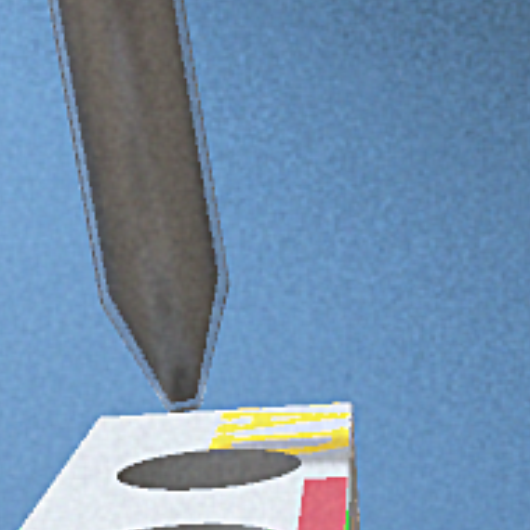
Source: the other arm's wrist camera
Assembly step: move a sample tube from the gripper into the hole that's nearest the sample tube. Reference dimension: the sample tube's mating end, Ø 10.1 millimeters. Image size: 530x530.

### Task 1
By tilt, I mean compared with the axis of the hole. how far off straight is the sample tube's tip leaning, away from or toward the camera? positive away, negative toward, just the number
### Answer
-2°
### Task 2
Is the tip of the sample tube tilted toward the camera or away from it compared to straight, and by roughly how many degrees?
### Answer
Toward the camera, 2°
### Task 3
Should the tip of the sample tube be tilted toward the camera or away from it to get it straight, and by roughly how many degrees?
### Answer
Away from the camera, 2°
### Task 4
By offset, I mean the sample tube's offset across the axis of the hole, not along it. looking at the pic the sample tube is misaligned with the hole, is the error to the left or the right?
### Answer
to the left
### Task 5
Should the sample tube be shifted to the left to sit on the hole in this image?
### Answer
No
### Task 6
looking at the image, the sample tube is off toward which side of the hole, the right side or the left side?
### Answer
the left side
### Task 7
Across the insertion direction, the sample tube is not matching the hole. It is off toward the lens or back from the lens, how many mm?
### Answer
Back from the lens, 5.4 mm.
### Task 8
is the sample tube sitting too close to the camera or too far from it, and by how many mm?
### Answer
too far from the camera, 5.4 mm
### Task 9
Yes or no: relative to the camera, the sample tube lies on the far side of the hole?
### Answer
Yes
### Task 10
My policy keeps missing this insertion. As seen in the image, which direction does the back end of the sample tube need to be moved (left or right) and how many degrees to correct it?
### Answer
Right, 5 degrees
